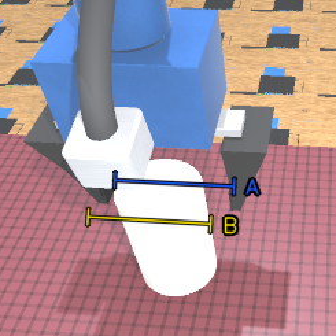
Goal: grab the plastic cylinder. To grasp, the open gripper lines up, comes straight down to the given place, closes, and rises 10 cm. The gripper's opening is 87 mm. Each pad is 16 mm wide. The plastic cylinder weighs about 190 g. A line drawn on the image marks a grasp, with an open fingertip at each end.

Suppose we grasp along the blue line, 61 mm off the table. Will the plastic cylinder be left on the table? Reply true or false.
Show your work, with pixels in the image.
Open fingertips: (114, 180) and (234, 186)
Way in: clear.
The fingers overlap it by 22 mm from their tips.
They meet a corner or a slope.
That's too steep for friction to hold.
Answer: true
